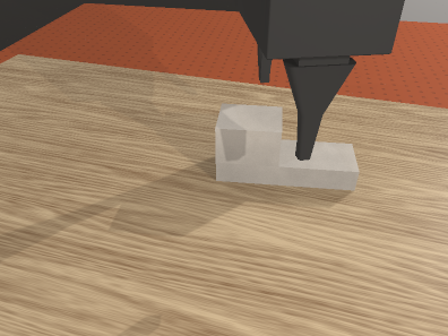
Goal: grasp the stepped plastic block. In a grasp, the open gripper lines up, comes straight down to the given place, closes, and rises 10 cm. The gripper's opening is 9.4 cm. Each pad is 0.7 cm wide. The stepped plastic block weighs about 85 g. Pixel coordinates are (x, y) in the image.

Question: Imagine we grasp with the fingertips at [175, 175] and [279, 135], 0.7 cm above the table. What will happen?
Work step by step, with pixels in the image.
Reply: Way in: clear.
The fingers overlap it by 3.6 cm from their tips.
They meet a corner or a slope.
That's too steep for friction to hold.
Answer: It slips out as the fingers close.
